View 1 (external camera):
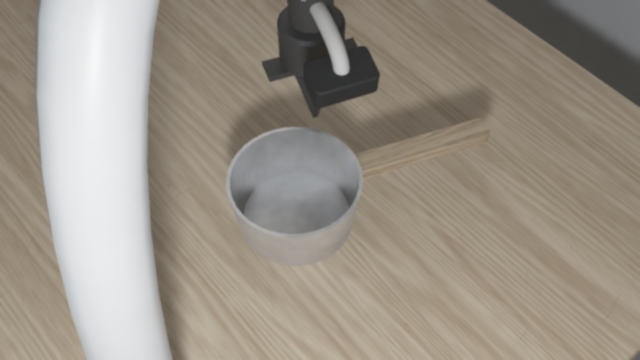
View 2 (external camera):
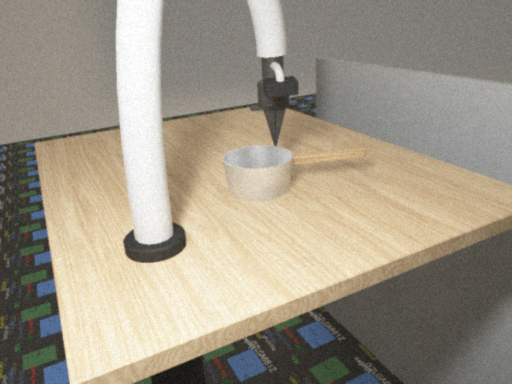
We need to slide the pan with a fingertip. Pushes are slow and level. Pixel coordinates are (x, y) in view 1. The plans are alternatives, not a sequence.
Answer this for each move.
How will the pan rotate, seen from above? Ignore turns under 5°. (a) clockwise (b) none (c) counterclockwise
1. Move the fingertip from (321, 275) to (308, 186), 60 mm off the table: b
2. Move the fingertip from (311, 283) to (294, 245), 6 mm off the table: a
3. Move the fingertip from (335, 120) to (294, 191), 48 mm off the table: c
